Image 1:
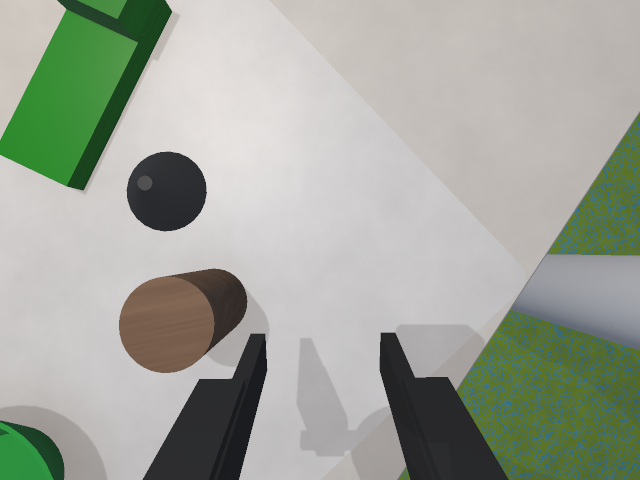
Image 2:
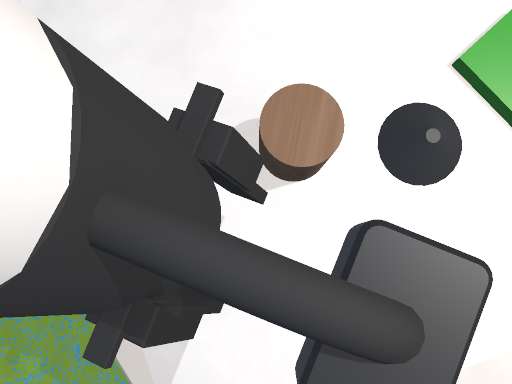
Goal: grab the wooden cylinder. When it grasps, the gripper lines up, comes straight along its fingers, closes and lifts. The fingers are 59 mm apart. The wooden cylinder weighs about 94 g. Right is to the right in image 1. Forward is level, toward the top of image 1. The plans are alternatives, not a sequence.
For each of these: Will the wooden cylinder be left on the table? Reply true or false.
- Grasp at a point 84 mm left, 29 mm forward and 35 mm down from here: false
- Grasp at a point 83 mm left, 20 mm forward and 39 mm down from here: false
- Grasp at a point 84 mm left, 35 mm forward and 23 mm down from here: false
